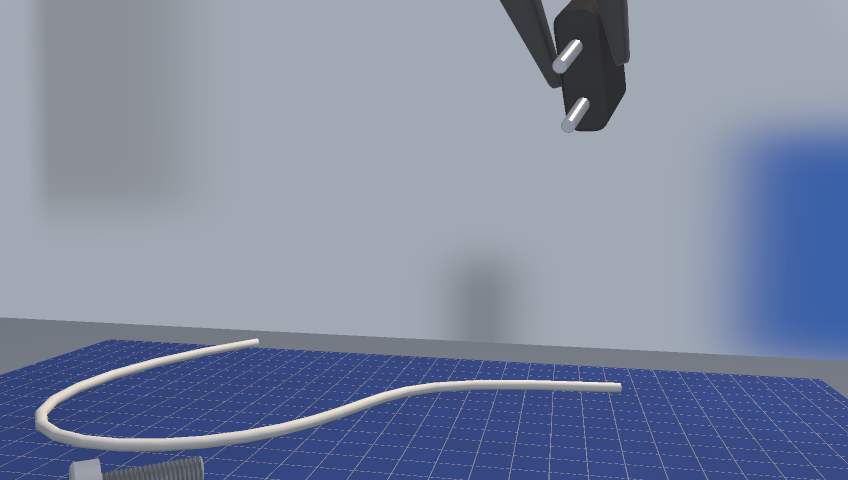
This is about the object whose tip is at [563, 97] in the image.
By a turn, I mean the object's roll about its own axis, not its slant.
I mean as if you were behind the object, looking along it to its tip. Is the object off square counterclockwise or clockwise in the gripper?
counterclockwise

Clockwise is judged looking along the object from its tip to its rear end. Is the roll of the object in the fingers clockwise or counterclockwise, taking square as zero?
clockwise

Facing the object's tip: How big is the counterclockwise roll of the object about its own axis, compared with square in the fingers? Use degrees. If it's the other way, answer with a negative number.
-15

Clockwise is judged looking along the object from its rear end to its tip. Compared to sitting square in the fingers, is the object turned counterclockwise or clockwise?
counterclockwise
